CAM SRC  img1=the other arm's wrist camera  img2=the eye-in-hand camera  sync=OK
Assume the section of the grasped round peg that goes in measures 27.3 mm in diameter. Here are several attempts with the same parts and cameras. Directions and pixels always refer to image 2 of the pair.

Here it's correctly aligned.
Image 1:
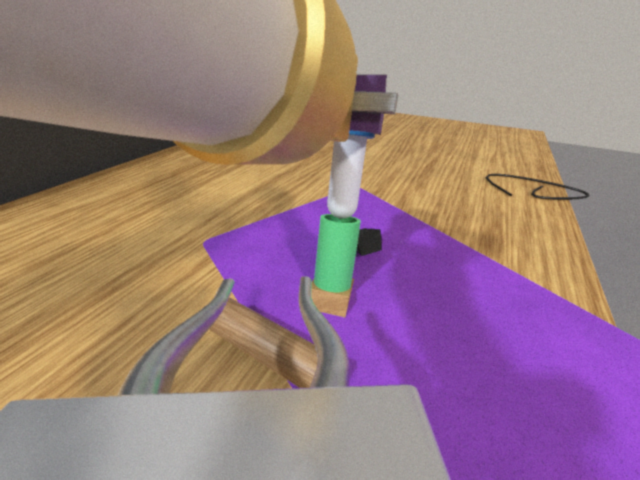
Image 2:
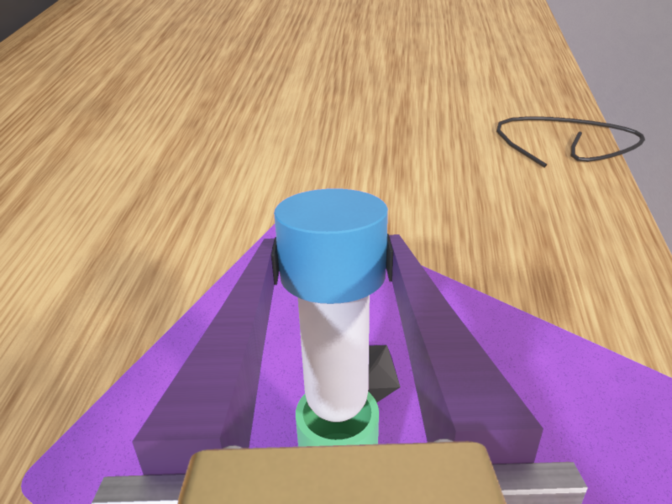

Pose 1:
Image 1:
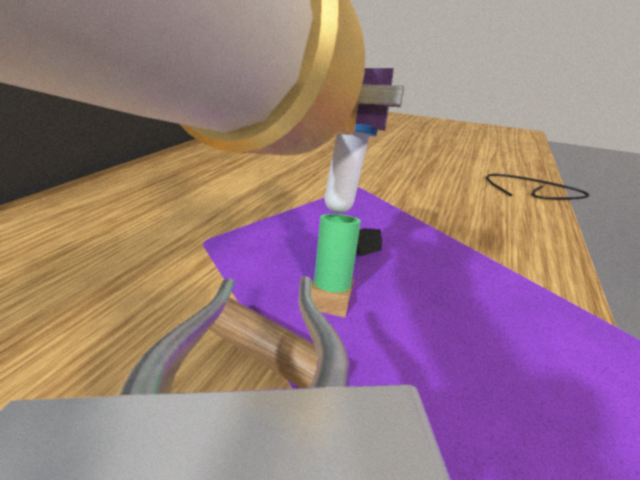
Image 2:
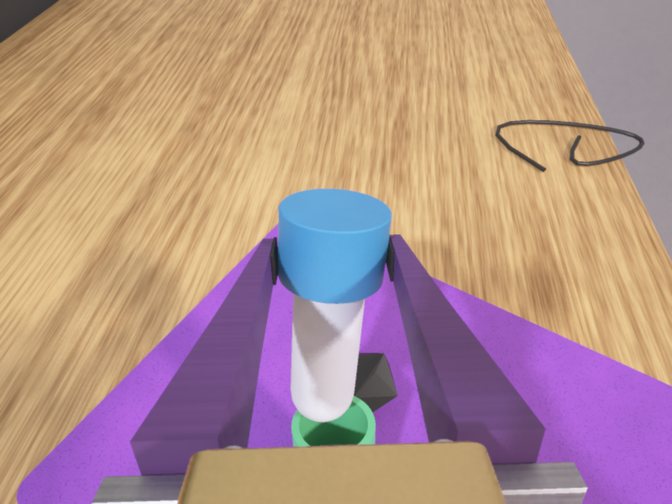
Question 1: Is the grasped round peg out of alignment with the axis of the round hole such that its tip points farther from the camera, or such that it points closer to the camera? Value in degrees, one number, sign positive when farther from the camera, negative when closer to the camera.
0
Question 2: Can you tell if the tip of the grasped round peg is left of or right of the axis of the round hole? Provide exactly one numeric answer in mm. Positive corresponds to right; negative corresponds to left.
-5.3
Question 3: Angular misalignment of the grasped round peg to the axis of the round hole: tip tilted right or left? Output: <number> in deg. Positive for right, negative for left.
-5
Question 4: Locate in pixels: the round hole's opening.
(333,423)
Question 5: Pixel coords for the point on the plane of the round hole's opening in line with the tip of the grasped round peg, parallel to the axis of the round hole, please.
(321,417)
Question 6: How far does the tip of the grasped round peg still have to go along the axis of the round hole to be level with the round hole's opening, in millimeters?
4.5 mm

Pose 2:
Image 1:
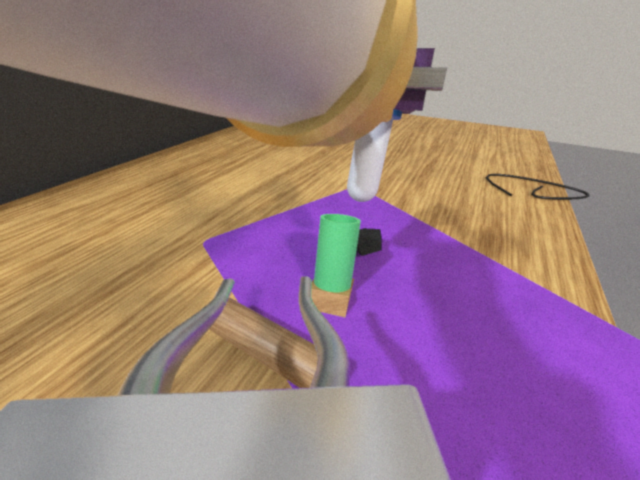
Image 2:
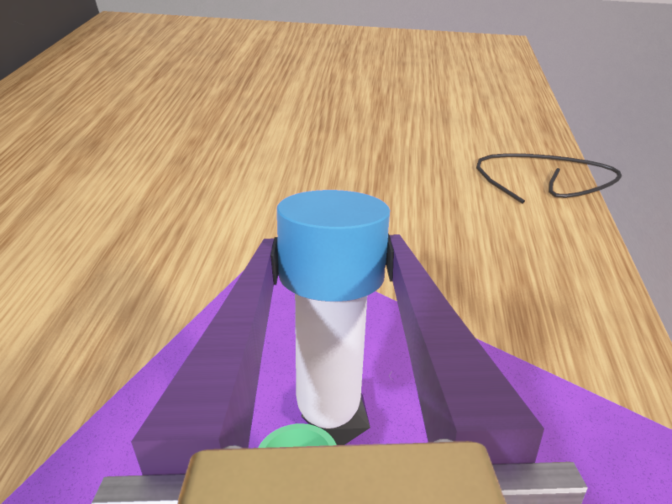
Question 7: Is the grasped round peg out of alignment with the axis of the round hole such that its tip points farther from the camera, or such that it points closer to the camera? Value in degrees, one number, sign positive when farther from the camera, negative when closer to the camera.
1
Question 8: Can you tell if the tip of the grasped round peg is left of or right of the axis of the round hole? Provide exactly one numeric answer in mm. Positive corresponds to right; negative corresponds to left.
14.7
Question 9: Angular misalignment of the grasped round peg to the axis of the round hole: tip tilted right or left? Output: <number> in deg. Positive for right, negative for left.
-3
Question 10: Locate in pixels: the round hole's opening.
(296,455)
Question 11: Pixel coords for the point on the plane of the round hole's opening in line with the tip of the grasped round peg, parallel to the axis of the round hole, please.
(329,447)
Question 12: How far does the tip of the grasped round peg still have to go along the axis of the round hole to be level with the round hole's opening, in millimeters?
17.6 mm
